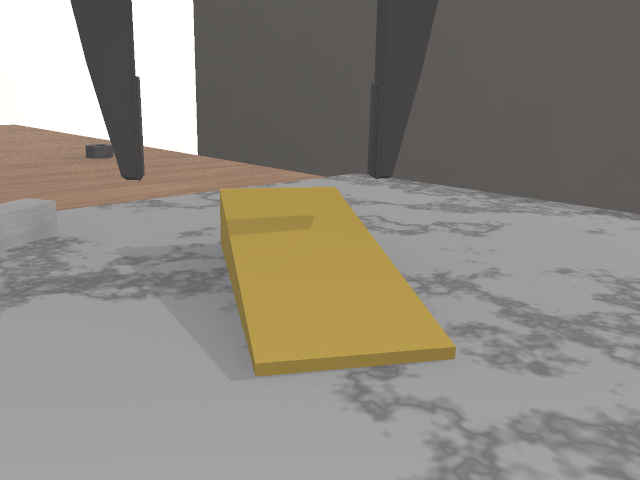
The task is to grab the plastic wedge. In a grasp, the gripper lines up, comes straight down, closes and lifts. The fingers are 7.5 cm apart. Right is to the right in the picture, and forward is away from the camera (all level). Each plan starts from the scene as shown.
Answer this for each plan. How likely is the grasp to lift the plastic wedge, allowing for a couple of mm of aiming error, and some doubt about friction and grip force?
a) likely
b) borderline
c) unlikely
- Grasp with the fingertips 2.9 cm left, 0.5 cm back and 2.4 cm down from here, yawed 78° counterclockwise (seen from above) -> c
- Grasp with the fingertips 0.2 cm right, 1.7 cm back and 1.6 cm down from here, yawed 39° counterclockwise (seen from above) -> c
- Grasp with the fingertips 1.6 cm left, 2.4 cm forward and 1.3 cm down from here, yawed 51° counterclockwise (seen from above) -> c
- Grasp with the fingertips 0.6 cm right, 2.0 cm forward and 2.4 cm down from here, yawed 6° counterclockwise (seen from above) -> a
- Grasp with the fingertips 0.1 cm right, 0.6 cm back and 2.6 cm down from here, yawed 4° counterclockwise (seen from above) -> a
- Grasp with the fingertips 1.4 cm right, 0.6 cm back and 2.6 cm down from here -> a
